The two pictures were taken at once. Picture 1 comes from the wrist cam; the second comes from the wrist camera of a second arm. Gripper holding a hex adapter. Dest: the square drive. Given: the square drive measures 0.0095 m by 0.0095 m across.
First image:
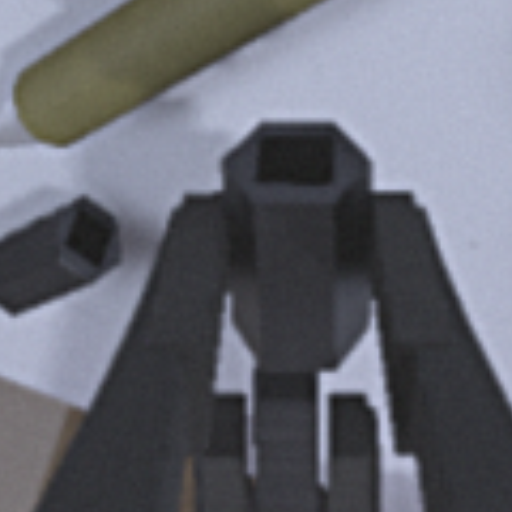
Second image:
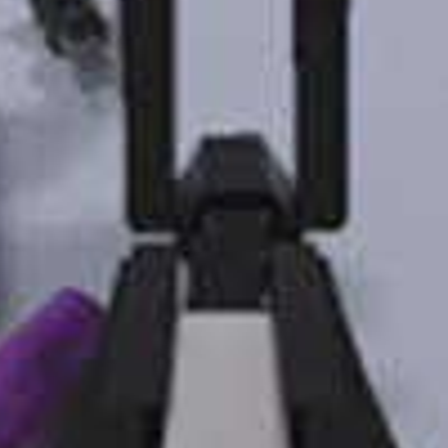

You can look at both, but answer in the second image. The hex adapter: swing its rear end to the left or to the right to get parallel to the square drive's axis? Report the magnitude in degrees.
Right, 1°

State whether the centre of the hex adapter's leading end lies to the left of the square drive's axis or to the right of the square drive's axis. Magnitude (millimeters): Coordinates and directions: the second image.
Right, 2 mm

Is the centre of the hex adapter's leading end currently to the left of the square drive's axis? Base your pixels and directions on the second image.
No
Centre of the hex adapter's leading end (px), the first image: (301, 326)
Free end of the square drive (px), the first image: (286, 378)
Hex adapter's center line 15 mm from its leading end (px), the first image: (298, 242)
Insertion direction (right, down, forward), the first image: [0.01, 0.89, 0.46]
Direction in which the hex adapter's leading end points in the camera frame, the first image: [0.03, 0.89, 0.46]
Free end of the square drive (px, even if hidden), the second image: (224, 267)
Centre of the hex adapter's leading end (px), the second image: (239, 245)
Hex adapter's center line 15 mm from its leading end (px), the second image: (236, 210)
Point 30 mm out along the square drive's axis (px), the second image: (223, 195)
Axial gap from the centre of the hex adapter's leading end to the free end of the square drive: 9 mm
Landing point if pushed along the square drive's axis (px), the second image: (240, 270)
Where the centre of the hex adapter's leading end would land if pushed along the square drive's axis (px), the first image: (301, 375)
